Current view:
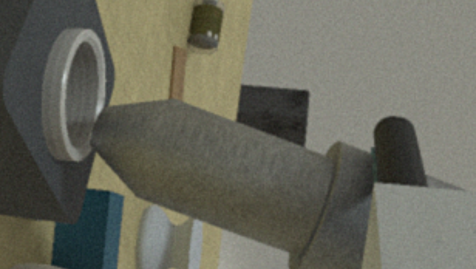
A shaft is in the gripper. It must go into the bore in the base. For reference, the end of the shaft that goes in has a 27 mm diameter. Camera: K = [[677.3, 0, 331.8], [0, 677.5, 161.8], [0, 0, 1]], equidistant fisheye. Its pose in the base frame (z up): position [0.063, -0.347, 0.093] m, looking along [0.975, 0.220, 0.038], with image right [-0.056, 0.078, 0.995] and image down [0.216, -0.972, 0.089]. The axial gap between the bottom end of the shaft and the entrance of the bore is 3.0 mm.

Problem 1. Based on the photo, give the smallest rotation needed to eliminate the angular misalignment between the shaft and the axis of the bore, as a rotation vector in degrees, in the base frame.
[-13, -11, 0]
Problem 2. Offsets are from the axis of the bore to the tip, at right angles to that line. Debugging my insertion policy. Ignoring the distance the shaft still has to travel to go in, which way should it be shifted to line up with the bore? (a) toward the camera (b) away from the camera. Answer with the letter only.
a
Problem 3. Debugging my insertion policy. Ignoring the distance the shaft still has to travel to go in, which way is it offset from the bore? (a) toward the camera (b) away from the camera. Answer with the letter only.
b
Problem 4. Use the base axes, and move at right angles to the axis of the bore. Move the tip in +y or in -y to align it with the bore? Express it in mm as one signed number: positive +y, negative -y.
6.5
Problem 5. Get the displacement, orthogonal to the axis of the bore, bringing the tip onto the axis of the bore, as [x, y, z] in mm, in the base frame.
[-4.6, 6.5, 0.0]
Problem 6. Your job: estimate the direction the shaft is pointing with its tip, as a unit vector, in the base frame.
[-0.19, 0.23, -0.96]
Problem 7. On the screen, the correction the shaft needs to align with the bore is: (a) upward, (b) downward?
(a) upward
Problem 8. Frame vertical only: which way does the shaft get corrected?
Toward the top
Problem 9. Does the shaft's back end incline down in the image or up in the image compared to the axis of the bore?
Down
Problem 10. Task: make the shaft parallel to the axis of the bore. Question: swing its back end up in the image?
Yes
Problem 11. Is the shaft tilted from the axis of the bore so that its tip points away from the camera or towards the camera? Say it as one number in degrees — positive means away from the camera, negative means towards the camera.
-7
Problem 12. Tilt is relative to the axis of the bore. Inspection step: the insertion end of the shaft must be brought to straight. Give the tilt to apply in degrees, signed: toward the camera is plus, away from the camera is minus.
-7°
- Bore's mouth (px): x=85, y=95
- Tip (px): x=97, y=126
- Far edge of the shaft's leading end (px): x=101, y=125
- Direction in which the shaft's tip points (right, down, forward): [-0.92, -0.35, -0.17]
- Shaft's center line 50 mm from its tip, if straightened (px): x=291, y=142
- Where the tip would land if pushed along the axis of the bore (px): x=86, y=125
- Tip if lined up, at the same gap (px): x=96, y=96
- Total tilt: 17°
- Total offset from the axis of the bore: 8.0 mm
